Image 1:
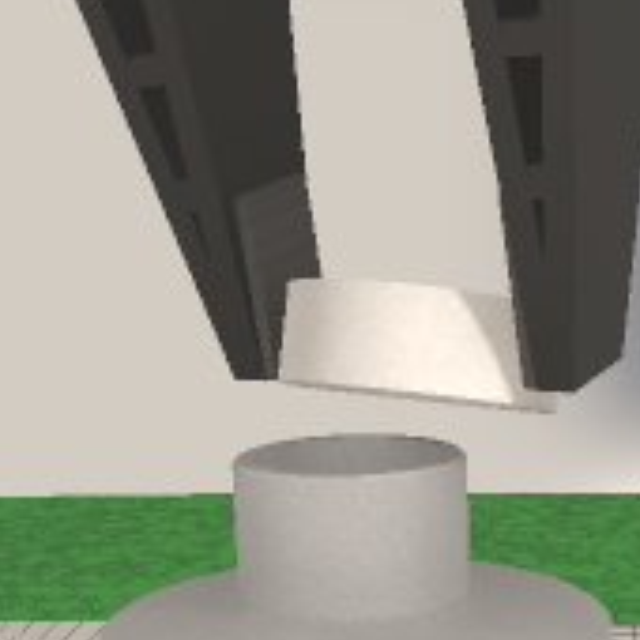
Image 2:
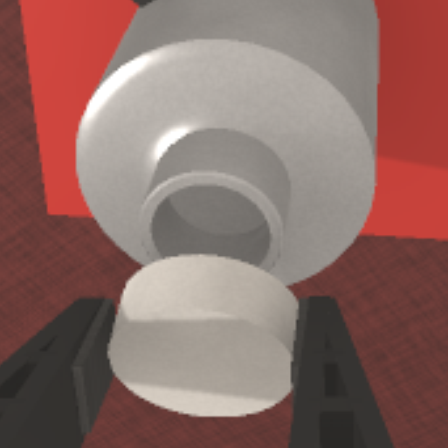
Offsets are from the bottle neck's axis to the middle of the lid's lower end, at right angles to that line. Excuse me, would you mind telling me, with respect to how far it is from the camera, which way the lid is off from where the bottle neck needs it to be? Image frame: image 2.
Too far from the camera
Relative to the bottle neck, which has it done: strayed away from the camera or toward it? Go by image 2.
away
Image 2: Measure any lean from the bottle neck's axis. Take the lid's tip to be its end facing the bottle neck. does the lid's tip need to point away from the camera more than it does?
yes
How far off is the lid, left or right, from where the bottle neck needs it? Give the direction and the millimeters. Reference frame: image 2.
3 mm right
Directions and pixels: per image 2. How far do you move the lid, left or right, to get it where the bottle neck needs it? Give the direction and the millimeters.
3 mm left
